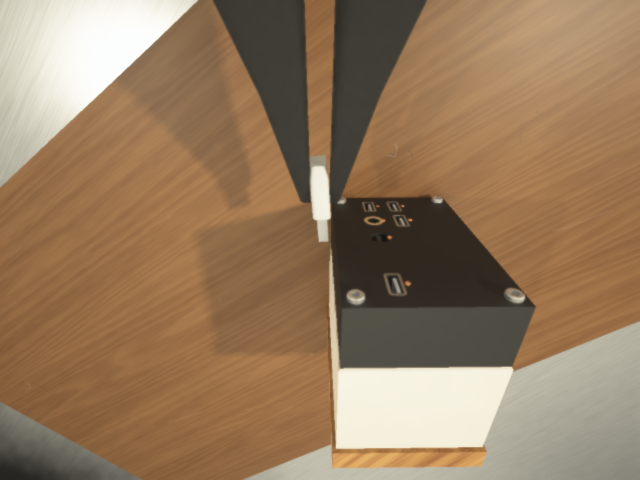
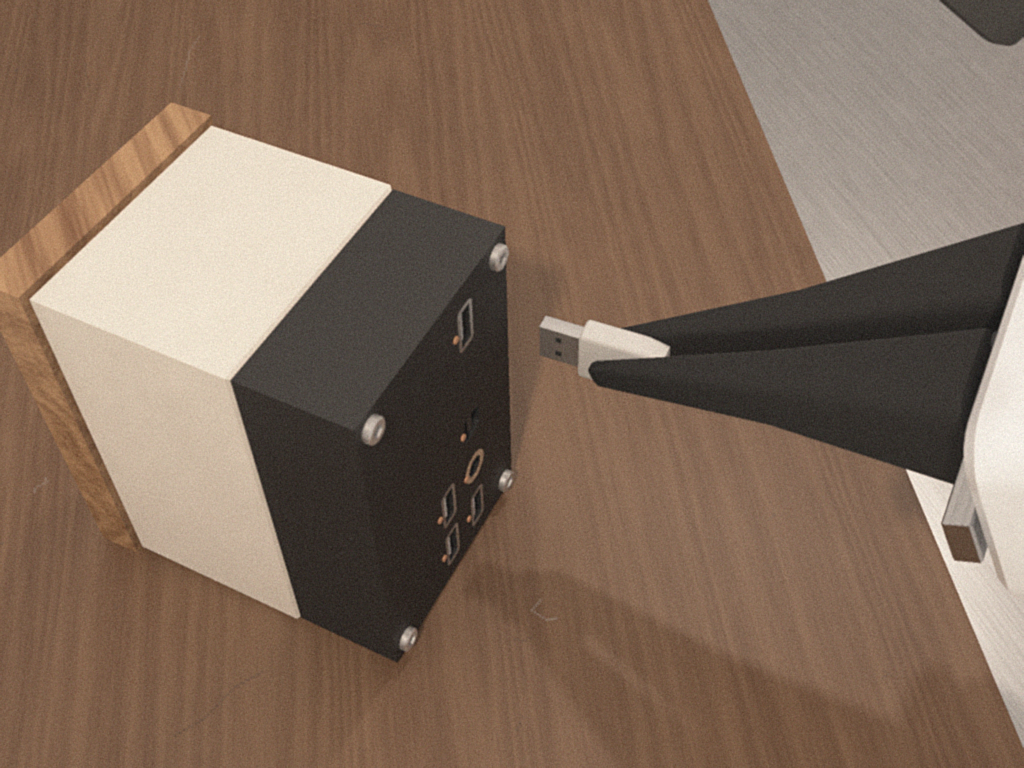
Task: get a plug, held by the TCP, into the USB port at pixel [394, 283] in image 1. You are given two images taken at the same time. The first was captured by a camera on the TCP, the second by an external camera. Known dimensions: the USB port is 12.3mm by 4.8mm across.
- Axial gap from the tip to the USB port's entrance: 7 mm
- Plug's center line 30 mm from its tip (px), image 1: (318, 173)
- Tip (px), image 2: (542, 335)
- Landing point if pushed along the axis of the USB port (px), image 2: (518, 327)
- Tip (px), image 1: (323, 235)
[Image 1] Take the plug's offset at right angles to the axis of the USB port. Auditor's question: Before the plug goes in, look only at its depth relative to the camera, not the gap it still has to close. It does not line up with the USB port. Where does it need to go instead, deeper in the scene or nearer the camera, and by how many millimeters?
Nearer the camera, 24 mm
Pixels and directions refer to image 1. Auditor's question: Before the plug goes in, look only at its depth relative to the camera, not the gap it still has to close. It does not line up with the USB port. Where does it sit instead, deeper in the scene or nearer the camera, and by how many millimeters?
Deeper in the scene, 24 mm
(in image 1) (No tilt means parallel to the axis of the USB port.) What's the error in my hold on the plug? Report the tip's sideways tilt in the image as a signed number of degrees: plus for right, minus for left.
3.7°
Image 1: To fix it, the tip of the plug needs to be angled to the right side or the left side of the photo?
It needs to be angled to the left side.
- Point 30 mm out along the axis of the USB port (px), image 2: (576, 366)
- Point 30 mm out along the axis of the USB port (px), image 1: (403, 216)
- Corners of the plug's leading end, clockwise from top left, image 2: (545, 314), (545, 344), (539, 355), (538, 326)
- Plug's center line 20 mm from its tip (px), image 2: (610, 356)
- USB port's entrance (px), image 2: (465, 325)
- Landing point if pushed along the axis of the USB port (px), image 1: (323, 249)
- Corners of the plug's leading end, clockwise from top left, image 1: (318, 229), (327, 229), (328, 241), (318, 242)
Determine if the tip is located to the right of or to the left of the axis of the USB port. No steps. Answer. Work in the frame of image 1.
Left
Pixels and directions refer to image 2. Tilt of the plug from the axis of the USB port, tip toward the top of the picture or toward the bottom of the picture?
Down
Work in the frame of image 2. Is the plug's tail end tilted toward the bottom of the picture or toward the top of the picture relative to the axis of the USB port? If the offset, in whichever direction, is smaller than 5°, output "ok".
ok
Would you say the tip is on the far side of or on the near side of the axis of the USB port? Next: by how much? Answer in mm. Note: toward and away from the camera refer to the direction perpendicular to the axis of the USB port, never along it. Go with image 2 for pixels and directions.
Far side, 39 mm
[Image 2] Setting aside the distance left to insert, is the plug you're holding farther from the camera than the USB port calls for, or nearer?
Farther
